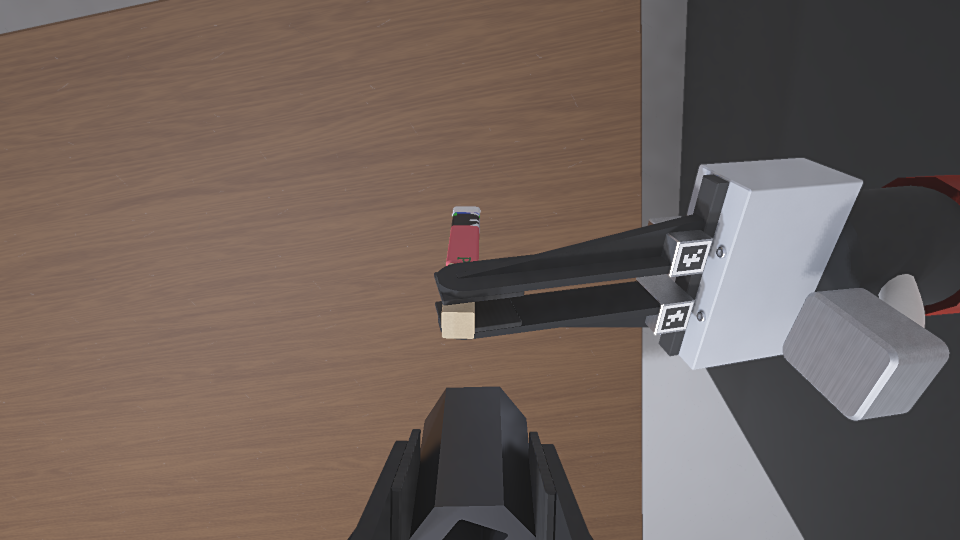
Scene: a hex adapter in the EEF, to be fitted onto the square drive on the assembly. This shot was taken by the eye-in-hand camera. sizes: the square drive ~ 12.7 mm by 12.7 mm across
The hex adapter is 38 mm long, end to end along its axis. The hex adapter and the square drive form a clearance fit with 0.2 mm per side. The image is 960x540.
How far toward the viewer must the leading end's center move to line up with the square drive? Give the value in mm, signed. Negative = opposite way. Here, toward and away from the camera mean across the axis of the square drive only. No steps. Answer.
0.5

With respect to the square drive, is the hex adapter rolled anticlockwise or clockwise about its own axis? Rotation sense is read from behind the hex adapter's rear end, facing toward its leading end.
Clockwise

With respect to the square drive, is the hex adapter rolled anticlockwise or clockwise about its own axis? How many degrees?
26 degrees clockwise

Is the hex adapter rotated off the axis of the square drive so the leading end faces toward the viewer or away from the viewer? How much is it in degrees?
0 degrees

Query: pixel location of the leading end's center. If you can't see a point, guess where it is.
(475, 418)

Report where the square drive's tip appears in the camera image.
(458, 325)

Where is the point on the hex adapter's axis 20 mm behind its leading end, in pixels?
(473, 476)

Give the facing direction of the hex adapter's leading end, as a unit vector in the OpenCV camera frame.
[0.01, -0.51, 0.86]

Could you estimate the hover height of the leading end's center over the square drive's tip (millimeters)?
45.7

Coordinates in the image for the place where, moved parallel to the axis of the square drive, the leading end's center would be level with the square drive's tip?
(477, 327)

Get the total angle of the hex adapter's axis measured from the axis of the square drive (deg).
0
